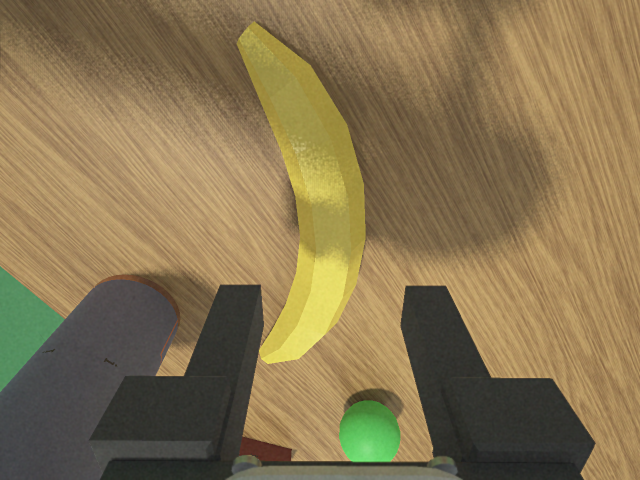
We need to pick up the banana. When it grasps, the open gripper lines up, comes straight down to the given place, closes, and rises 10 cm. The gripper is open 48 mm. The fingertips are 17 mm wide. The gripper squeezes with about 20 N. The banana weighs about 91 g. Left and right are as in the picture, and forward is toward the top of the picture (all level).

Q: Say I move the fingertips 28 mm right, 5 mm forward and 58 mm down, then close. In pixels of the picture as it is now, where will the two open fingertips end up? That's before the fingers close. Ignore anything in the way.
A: [337, 218] and [439, 219]

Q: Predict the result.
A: A finger hits the banana on the way in.
